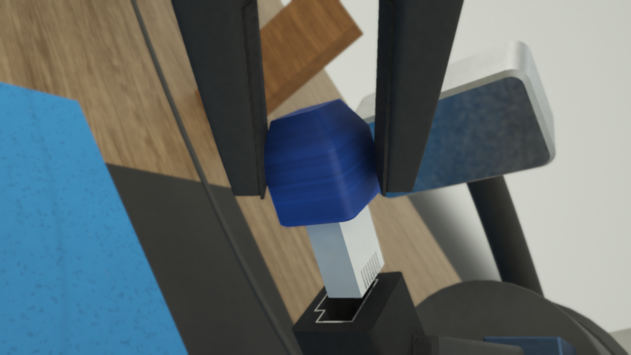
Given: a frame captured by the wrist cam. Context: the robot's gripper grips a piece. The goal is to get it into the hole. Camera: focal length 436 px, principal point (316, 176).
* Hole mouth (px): (348, 300)
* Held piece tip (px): (357, 281)
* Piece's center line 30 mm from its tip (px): (310, 124)
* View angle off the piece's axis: 63.3 degrees
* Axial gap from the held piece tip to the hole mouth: 2.8 mm
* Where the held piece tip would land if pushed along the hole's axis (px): (363, 293)
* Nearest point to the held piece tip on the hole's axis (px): (342, 287)
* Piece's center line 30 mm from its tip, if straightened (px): (296, 130)

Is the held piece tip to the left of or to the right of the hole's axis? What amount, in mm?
Right, 3.0 mm

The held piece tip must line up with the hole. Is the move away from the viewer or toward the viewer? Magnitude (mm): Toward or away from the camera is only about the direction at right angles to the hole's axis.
Toward, 0.1 mm

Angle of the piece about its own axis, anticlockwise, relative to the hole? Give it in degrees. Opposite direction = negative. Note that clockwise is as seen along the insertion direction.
1.3

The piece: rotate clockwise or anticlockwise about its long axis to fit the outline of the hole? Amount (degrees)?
Clockwise, 1.3 degrees

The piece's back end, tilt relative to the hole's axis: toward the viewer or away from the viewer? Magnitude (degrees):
Away, 0.1 degrees
